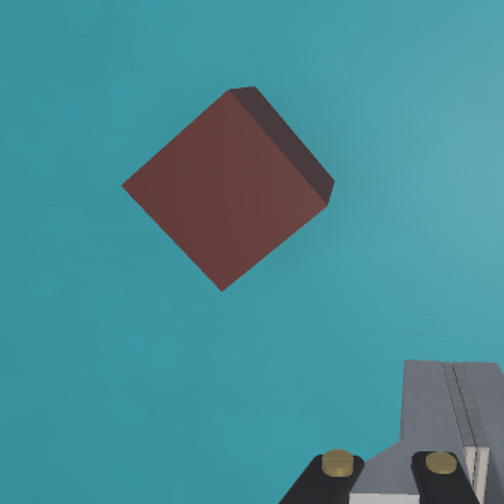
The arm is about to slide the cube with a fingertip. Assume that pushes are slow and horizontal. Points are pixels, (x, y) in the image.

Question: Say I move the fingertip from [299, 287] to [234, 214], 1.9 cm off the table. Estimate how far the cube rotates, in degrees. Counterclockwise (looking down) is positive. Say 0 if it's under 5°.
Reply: -42
